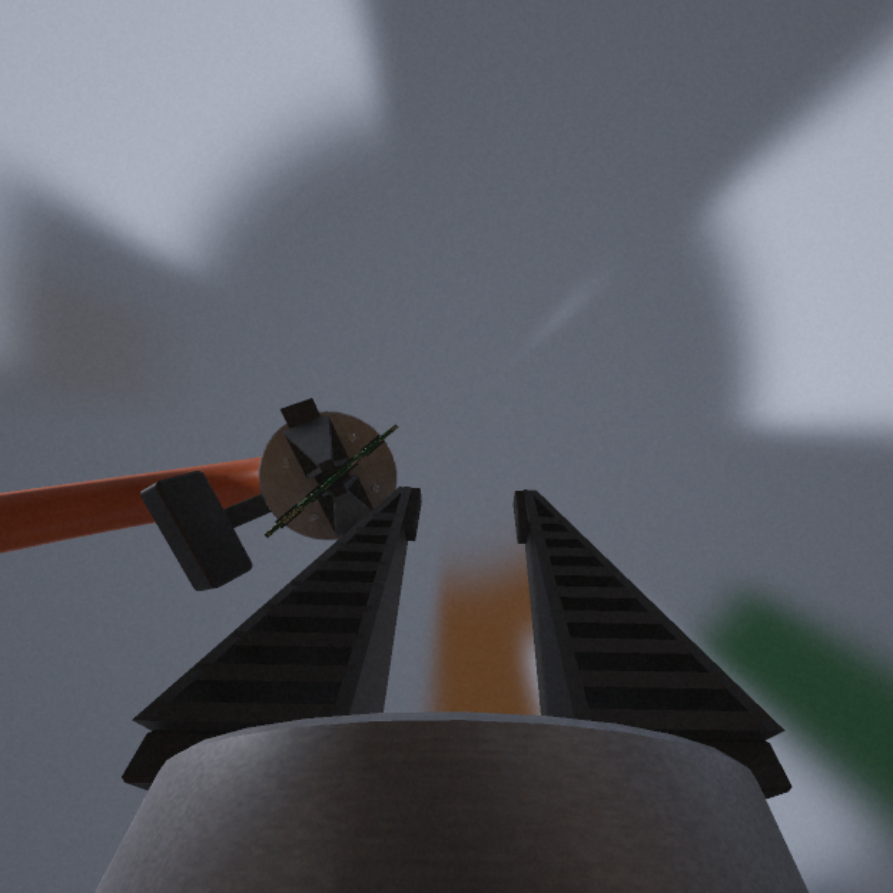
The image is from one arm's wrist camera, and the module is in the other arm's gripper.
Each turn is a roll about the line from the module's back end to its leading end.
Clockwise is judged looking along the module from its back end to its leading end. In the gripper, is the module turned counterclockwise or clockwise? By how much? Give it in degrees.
Clockwise, 17 deg
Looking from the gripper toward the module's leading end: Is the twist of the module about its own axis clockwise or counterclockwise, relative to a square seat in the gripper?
Clockwise
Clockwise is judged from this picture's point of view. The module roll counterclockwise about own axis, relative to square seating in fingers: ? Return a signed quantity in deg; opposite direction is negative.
17
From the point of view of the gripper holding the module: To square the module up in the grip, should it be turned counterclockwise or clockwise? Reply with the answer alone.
Counterclockwise
